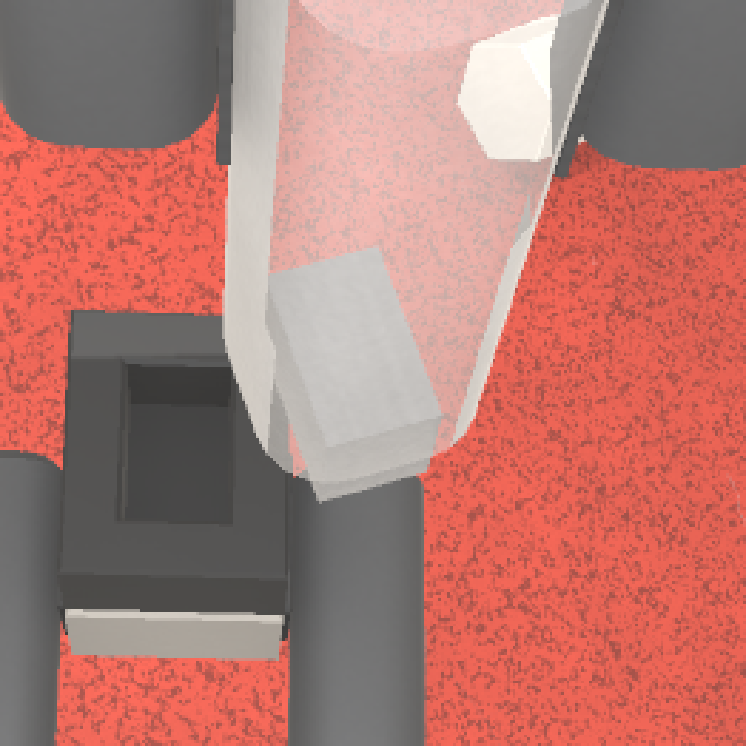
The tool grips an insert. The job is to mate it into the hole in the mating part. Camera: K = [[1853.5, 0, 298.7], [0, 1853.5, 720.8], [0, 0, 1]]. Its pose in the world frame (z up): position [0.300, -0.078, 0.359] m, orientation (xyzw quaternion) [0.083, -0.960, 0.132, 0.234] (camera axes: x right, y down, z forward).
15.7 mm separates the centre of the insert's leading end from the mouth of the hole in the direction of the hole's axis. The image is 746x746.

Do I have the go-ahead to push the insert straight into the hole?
No. Roll the insert 18.9° clockwise, as seen from its tail end. Shift the insert 15 mm left and 4 mm away from the camera. Then push it straight in.

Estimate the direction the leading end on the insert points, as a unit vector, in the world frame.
[-0.42, 0.00, -0.91]

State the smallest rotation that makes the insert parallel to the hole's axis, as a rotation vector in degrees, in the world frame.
[1, 0, 0]

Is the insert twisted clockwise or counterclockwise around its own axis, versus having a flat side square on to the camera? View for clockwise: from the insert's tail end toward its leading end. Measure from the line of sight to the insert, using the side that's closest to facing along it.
Counterclockwise

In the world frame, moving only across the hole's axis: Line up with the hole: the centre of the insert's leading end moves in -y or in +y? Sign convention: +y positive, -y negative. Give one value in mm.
-3

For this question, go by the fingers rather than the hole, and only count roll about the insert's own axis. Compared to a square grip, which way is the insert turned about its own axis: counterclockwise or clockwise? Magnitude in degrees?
Counterclockwise, 18.9°

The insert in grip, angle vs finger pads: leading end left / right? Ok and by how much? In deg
Left, 0.2°

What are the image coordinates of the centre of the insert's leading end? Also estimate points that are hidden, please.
(342, 409)

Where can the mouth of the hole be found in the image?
(176, 439)

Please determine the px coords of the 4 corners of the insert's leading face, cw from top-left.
(263, 348), (364, 320), (421, 472), (319, 501)

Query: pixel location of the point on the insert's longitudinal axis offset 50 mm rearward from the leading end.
(406, 30)

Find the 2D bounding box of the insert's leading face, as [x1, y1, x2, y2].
[263, 320, 421, 501]

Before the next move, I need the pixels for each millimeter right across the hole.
10.7

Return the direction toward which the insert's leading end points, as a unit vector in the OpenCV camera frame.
[-0.05, 0.29, 0.96]

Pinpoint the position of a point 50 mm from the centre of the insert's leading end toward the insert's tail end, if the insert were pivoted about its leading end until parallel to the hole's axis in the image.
(404, 16)

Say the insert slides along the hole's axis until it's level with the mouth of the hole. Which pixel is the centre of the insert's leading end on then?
(329, 488)

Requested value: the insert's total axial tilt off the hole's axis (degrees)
1.1°
